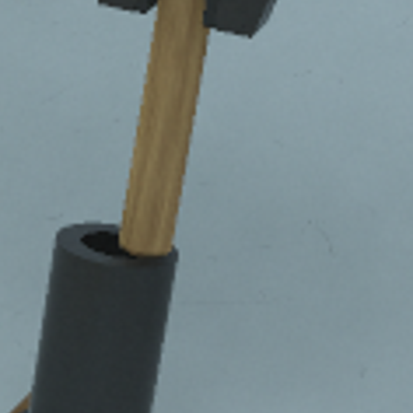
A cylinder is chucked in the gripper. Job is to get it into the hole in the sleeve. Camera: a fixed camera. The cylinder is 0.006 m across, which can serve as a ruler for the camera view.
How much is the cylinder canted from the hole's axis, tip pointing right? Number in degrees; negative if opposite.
0
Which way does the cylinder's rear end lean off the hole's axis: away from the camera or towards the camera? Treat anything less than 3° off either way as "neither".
neither
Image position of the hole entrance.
(117, 244)
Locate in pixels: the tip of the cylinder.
(144, 250)
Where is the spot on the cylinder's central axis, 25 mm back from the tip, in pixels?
(181, 33)
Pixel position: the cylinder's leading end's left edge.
(123, 247)
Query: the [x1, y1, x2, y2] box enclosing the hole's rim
[80, 231, 153, 258]
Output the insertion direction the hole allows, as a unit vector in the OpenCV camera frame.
[-0.15, 0.96, 0.24]
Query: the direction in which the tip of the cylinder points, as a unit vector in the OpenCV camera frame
[-0.15, 0.96, 0.23]
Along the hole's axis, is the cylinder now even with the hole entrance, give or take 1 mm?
yes
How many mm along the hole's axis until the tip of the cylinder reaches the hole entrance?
0.2 mm
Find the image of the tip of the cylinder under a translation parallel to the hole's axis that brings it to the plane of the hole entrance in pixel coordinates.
(143, 252)
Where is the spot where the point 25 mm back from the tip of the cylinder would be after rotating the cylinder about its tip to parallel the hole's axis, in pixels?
(180, 33)
